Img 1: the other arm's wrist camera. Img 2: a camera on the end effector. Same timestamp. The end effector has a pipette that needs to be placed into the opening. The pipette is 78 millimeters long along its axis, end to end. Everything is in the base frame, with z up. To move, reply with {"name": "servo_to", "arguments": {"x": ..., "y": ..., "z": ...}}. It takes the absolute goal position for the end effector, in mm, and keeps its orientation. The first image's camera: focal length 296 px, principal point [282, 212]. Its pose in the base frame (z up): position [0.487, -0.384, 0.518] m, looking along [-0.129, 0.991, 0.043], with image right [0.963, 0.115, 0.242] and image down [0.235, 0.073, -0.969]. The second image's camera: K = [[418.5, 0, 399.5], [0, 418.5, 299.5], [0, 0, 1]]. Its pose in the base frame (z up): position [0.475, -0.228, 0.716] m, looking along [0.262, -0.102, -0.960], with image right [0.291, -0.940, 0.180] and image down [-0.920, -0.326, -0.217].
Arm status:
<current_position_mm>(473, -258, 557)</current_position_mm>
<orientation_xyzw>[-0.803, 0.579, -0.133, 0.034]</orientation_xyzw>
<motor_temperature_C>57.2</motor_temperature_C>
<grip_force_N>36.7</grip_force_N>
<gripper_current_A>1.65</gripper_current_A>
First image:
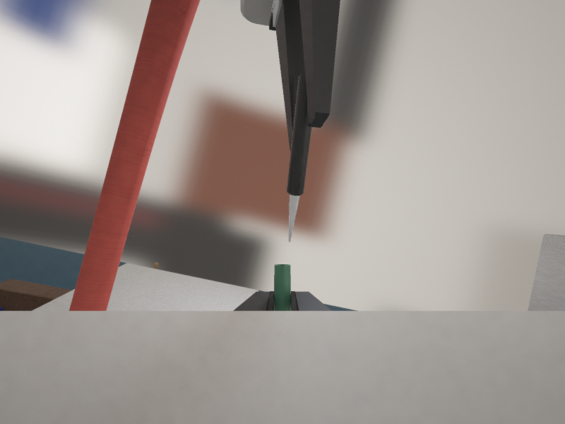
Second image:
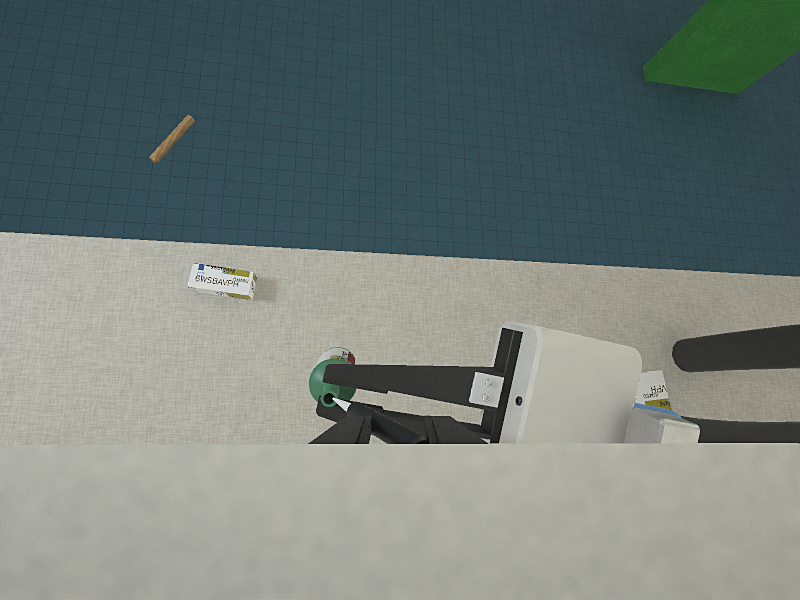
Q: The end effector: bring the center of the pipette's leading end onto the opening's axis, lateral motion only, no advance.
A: {"name": "servo_to", "arguments": {"x": 469, "y": -256, "z": 556}}

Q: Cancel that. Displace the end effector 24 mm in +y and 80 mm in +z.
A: {"name": "servo_to", "arguments": {"x": 473, "y": -234, "z": 637}}
